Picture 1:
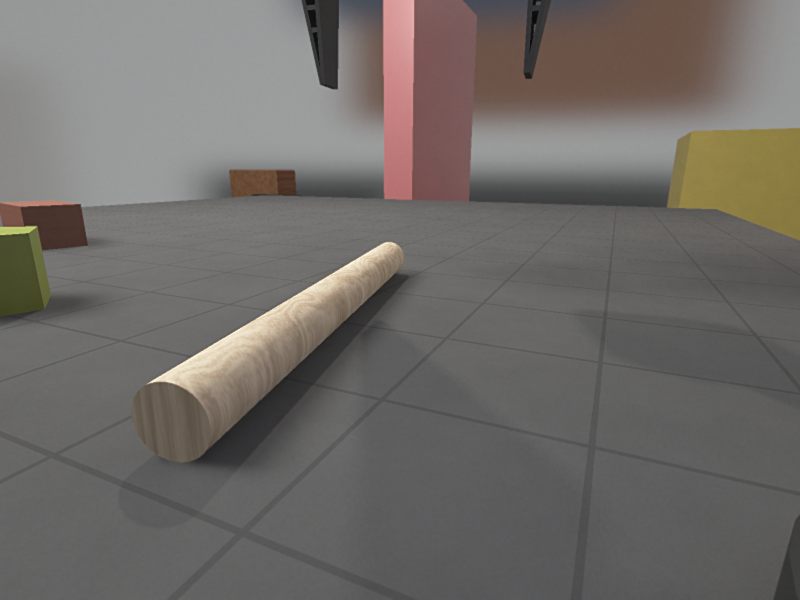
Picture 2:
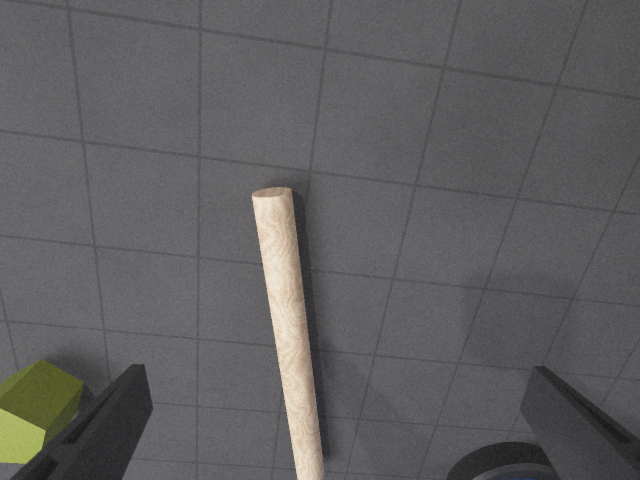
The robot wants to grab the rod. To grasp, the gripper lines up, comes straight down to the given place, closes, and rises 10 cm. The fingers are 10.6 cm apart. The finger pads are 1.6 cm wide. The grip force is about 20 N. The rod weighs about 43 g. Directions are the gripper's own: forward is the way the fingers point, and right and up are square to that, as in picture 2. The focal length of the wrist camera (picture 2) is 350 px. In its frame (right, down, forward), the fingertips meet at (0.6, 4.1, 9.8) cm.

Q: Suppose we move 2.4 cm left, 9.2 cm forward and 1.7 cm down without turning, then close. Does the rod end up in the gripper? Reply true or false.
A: false

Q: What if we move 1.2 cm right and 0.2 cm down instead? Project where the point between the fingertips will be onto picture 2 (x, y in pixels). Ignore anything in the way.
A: (383, 392)

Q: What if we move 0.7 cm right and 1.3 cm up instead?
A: (369, 349)
